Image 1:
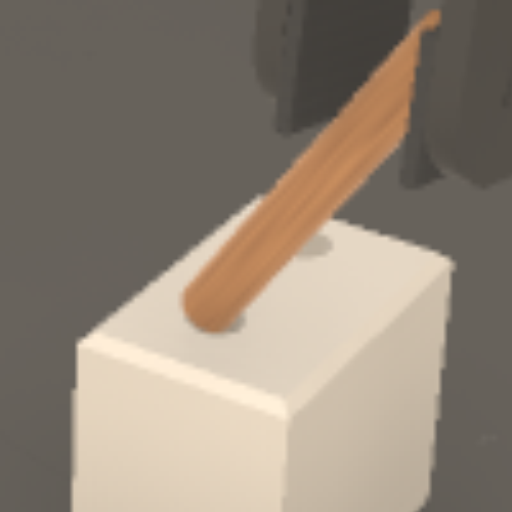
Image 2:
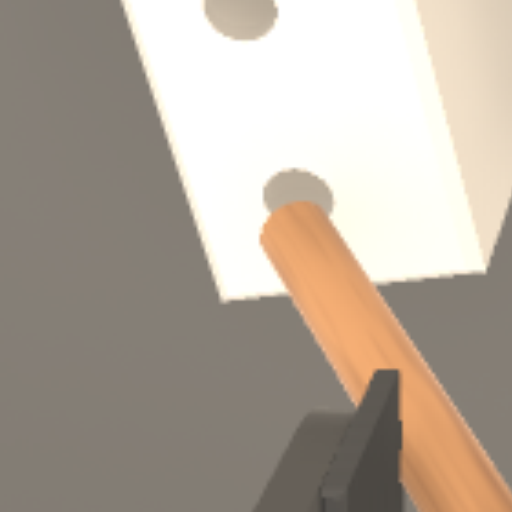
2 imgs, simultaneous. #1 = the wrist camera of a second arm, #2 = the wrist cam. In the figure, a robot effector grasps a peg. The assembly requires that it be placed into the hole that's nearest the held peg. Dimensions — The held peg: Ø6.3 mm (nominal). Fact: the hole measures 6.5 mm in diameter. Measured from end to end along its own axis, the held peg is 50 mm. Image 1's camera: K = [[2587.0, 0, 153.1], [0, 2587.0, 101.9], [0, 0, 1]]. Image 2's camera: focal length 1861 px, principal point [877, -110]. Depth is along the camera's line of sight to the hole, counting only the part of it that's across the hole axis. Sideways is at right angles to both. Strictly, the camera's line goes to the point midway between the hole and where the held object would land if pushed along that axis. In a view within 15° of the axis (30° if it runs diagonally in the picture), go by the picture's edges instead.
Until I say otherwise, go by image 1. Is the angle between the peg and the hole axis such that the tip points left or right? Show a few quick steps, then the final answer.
Tip at [207, 306]
30 mm back along its center line: [344, 154]
If it were straight, that would be at [221, 52]
The difference has a component of 127.1 px right
At about 10.04 px/mm, that's 127.1 / 10.04 = 12.7 mm
Its tail end leans asin(12.7 / 30) = 25° that way, so its tip points left
Answer: Left
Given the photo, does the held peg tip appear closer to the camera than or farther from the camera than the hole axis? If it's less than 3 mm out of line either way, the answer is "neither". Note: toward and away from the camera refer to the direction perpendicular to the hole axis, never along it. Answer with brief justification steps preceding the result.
Image 1: tip at [207, 306], hole at [216, 319]
Image 2: tip at [294, 231], hole at [298, 199]
Let g be the gap along the axis, d the offset away from image 1's camera, and s the offset to the right in image 1
s ≈ -1.0 mm
In image 1 it looks 1.2 mm out along the axis: 0.85 g + 0.52 d = 1.2
In image 2 it looks 1.0 mm across the axis (right is positive): -0.91 d + 0.41 s = 1.0
Solving: g = 2.4 mm, d = -1.5 mm
Answer: neither
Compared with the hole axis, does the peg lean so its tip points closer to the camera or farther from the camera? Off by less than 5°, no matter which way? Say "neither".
Farther
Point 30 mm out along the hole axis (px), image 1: [230, 67]
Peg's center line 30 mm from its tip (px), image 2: [416, 425]
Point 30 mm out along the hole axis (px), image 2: [185, 413]
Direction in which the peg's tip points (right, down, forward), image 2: [-0.55, -0.37, 0.74]
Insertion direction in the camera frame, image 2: [0.00, -0.40, 0.92]
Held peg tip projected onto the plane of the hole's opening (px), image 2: [302, 216]
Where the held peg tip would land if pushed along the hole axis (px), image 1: [206, 326]
